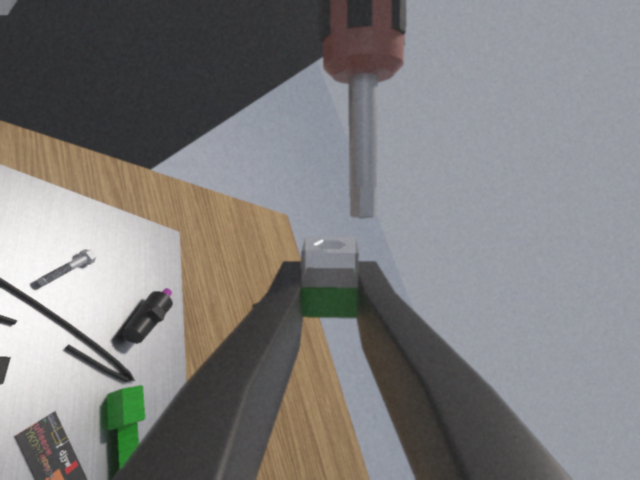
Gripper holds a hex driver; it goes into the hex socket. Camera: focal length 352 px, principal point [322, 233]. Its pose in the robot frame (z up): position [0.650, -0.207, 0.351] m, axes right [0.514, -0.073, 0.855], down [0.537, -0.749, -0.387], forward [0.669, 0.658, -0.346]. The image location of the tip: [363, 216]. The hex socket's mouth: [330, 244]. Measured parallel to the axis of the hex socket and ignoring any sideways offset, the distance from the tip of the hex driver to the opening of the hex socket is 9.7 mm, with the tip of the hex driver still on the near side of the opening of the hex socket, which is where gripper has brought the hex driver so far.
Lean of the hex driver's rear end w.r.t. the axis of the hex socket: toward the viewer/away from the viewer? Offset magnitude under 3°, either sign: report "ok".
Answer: away
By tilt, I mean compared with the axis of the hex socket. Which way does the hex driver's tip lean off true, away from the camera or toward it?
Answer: Toward
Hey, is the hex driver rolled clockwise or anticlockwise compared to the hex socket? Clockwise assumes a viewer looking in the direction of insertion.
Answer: anticlockwise
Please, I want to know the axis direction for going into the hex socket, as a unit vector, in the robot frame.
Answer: [0.71, -0.52, -0.47]
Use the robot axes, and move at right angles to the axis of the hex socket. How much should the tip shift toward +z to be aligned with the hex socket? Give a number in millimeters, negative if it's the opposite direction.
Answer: -9.4
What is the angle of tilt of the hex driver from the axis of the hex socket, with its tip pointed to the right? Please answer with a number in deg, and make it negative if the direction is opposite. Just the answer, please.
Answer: 1.7
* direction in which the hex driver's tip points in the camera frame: [0.02, 0.99, 0.17]
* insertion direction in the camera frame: [0.00, 0.96, 0.29]
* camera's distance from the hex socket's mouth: 12.1 cm
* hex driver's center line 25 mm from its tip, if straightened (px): [365, 139]
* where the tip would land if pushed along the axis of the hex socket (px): [362, 244]
